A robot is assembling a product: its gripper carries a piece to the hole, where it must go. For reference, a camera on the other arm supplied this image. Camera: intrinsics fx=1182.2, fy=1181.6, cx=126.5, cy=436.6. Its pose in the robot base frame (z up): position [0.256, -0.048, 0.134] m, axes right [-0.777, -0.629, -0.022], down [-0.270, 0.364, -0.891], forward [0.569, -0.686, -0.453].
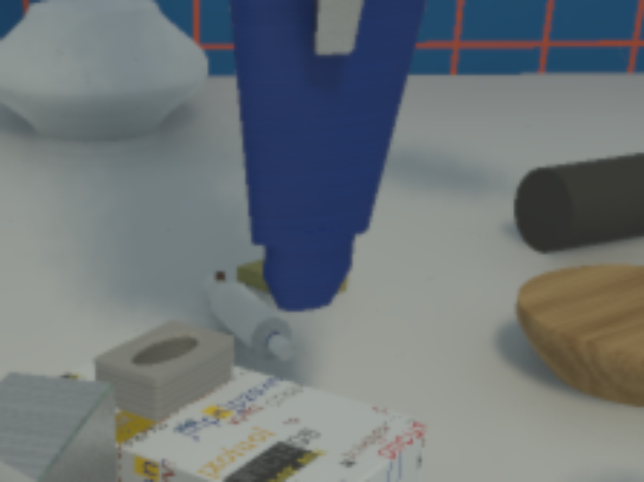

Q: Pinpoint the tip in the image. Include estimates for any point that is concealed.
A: (304, 304)

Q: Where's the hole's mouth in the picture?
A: (165, 347)

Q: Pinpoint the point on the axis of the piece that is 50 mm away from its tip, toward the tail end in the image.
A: (324, 76)

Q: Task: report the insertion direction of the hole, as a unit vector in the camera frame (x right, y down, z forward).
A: [0.02, 0.89, 0.45]

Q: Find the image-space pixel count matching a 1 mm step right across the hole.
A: 4.4

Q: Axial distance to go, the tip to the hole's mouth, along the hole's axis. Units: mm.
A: 11.0 mm

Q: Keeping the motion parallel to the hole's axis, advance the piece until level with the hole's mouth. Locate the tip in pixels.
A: (302, 350)

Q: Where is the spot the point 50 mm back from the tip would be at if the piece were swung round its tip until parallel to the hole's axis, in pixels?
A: (316, 71)

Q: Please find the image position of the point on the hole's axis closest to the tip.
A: (164, 302)

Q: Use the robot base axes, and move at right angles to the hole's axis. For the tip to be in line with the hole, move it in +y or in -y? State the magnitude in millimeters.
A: +y, 16.7 mm

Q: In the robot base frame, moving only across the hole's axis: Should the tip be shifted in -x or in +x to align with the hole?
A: +x

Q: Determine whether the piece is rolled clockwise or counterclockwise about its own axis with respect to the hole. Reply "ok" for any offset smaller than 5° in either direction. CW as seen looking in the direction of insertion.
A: Clockwise

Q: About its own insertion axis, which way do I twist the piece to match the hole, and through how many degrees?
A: Counterclockwise, through 33 degrees.

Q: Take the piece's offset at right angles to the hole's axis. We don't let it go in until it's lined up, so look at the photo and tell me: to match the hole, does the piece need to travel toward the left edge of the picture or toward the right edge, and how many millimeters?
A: Toward the left edge, 30.9 mm

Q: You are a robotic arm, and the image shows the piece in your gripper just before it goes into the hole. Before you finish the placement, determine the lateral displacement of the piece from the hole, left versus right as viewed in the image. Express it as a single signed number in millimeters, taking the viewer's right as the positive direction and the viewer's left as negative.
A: +30.9 mm

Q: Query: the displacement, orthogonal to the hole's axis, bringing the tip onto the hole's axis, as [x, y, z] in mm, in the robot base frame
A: [26.0, 16.7, 0.0]

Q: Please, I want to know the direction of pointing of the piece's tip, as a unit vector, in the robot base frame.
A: [0.07, -0.06, -1.00]

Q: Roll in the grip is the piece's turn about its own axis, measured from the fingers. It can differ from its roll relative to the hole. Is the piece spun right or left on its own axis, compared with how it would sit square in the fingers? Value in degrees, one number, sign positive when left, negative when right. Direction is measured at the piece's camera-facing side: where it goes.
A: -17

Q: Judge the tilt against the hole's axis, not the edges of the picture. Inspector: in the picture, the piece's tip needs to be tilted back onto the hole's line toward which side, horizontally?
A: Right

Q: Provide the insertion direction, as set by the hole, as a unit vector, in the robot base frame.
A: [0.00, 0.00, -1.00]

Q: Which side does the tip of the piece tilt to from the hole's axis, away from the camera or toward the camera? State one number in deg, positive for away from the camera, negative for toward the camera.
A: 5
